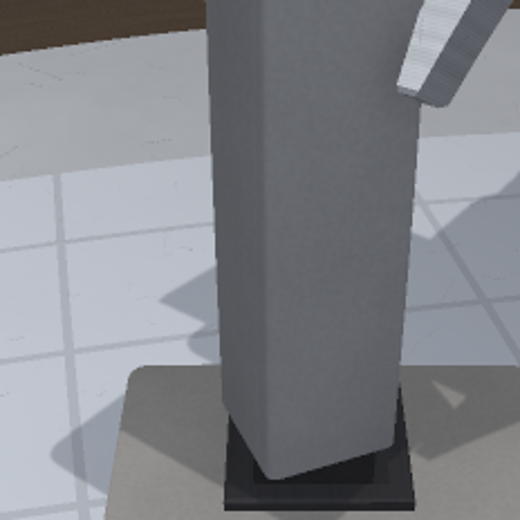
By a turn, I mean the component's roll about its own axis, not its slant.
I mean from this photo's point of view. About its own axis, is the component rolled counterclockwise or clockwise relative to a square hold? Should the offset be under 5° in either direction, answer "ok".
clockwise
